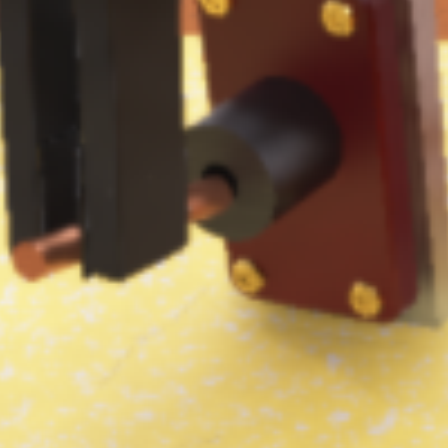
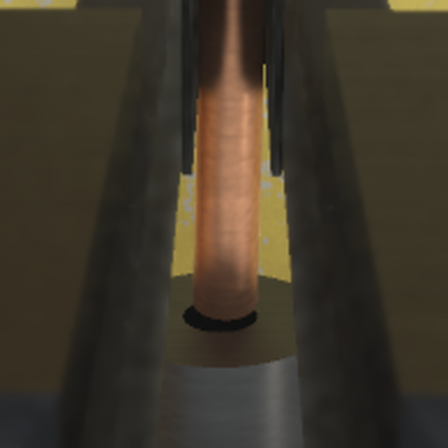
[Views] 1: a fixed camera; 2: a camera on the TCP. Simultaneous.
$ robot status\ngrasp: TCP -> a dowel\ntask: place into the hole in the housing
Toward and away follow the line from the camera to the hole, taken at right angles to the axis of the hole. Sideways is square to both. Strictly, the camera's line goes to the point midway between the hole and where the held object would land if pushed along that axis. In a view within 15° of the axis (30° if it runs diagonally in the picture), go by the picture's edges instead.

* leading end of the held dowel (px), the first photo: (216, 194)
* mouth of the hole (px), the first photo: (219, 183)
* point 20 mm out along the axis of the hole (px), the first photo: (150, 233)
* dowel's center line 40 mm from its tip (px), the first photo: (64, 249)
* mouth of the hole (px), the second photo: (220, 315)
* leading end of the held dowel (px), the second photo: (224, 300)
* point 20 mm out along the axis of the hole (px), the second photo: (221, 105)
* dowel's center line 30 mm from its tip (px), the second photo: (232, 5)
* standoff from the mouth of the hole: 1 mm
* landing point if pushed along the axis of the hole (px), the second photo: (224, 307)
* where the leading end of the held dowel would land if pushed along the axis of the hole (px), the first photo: (218, 192)

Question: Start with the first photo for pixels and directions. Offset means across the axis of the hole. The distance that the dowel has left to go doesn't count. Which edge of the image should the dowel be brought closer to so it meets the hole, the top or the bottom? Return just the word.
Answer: top

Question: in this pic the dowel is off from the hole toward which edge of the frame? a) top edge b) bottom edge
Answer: b

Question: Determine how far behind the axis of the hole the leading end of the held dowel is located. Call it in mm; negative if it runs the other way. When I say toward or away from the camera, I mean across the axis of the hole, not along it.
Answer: 1

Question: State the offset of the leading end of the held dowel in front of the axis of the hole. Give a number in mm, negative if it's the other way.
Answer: -1

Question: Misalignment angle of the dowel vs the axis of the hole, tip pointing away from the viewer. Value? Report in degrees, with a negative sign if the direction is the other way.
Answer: 6

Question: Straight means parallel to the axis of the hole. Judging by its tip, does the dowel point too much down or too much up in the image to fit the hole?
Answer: down

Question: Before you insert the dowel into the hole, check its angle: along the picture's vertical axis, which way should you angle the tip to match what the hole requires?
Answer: Up
